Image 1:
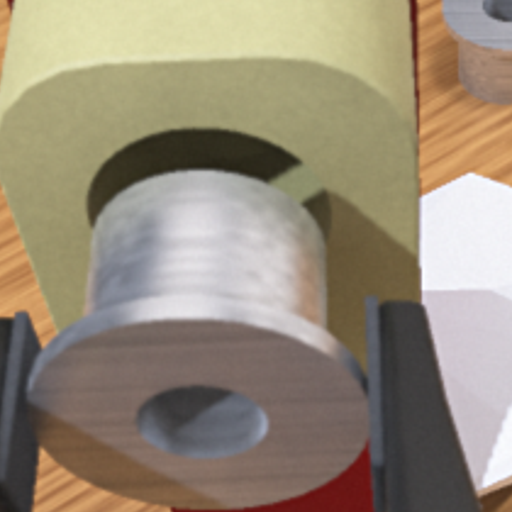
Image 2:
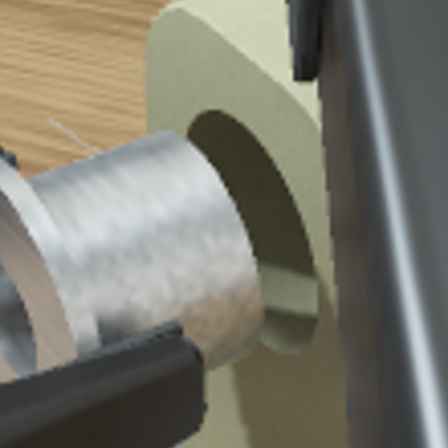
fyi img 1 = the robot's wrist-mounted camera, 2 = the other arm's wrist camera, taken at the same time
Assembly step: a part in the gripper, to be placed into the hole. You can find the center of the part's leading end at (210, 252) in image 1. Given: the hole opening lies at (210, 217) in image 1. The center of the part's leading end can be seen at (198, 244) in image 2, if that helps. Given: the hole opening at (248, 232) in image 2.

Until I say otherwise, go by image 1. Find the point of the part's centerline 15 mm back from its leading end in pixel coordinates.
(203, 398)
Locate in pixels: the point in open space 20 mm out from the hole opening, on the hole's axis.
(201, 406)
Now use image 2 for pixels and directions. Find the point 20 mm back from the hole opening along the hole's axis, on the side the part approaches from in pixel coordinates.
(32, 315)
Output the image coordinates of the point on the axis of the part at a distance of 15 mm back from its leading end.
(34, 307)
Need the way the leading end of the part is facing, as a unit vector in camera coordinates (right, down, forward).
[0.87, -0.29, 0.40]
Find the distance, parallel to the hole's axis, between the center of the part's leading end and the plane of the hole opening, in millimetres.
4.9 mm
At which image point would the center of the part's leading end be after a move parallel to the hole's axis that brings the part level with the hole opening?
(249, 225)
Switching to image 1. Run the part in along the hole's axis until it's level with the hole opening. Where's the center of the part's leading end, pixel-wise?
(212, 210)
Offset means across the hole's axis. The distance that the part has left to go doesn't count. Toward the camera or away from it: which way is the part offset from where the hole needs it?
Toward
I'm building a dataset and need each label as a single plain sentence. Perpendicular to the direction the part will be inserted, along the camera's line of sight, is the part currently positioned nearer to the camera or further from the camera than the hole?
It is positioned nearer to the camera.
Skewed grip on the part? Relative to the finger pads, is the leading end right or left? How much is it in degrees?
0°
